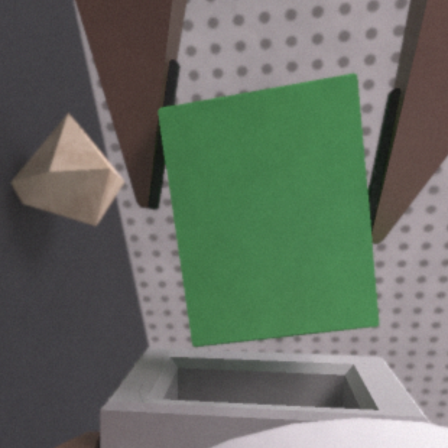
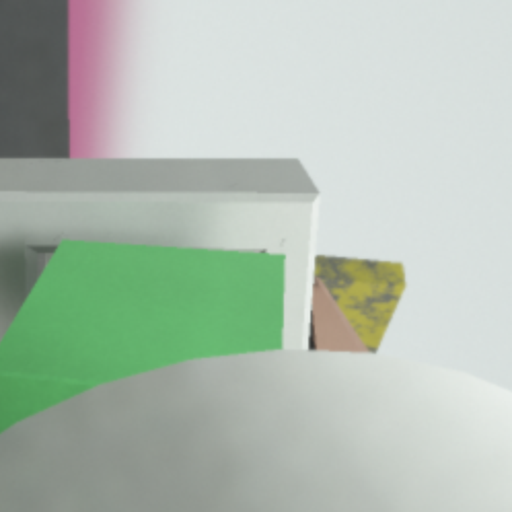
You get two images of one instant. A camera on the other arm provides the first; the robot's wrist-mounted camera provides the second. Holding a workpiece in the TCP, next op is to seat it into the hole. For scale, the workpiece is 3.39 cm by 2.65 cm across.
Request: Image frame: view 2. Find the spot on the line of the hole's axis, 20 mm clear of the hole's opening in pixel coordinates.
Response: [143, 392]
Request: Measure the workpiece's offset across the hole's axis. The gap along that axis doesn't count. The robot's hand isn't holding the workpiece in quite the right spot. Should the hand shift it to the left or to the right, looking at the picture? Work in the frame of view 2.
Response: It should shift it to the left.
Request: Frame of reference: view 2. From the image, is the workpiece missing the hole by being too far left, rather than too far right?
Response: No
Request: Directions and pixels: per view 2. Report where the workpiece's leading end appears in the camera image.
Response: [168, 323]
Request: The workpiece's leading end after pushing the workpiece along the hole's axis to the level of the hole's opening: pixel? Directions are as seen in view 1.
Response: [279, 371]
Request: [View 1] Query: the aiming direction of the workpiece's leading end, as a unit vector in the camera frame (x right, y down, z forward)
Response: [0.15, 0.97, 0.20]
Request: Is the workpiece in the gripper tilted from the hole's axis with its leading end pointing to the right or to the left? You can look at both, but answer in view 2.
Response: Right
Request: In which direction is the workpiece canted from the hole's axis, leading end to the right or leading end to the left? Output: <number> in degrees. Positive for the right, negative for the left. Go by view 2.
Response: 9.0
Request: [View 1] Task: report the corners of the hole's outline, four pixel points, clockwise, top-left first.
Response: [178, 359], [345, 365], [365, 406], [159, 396]
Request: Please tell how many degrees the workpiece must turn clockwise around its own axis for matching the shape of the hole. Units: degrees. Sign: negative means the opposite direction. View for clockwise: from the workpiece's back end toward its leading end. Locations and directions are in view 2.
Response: 0.0
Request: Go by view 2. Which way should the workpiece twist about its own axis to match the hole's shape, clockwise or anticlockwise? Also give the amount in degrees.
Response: 0.0°
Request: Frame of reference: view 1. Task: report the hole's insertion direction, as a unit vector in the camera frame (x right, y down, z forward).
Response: [0.00, 0.98, 0.20]
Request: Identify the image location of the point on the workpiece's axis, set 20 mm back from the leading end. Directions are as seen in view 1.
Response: [270, 223]
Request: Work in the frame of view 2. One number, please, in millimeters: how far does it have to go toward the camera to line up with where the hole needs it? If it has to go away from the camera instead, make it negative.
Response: -7 mm
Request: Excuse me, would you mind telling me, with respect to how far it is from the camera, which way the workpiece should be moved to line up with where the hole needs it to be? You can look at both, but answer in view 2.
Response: Farther from the camera
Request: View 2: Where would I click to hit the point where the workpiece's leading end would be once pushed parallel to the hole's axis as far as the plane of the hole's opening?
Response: [166, 298]
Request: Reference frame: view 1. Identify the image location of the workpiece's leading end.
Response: [281, 322]
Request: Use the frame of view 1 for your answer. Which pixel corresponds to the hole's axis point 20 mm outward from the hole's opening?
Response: [263, 277]
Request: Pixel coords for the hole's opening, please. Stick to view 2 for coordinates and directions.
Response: [142, 335]
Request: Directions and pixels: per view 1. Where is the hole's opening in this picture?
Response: [260, 379]
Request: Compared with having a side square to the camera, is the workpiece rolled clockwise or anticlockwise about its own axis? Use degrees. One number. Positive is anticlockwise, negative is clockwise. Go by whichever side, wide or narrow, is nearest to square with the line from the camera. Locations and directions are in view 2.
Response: 12.2
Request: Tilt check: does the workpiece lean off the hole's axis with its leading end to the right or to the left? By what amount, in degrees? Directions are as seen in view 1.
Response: 8.8° right
